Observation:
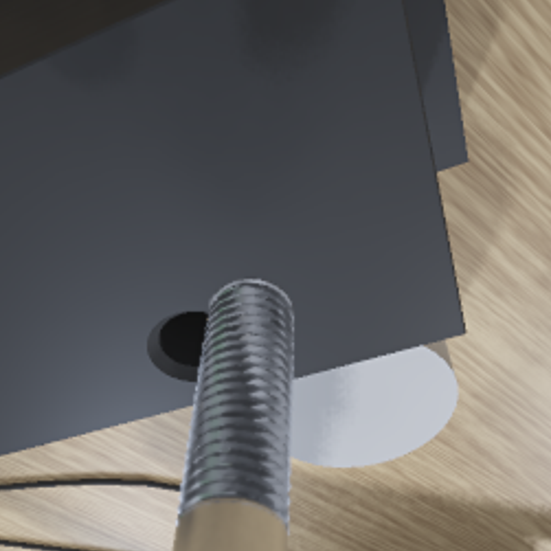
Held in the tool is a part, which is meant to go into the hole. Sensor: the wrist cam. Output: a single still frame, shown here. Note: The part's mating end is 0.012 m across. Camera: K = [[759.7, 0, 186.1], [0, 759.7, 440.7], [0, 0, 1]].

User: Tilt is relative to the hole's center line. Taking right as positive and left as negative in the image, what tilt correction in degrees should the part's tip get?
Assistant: -5°
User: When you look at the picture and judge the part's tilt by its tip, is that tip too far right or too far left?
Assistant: The tip is too far right.
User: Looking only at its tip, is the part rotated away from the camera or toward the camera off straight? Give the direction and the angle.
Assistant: Away from the camera, 4°
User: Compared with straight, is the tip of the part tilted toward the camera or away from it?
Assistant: The tip is tilted 4° away from the camera.
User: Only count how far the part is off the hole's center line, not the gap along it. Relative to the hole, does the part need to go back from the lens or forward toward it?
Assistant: Back from the lens, 22.2 mm.
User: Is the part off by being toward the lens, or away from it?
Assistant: Toward the lens, 22.2 mm.
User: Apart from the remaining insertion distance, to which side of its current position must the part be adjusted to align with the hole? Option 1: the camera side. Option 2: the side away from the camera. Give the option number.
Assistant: 2
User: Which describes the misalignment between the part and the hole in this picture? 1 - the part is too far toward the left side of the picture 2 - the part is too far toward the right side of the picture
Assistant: 2
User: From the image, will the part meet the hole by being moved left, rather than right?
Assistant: Yes
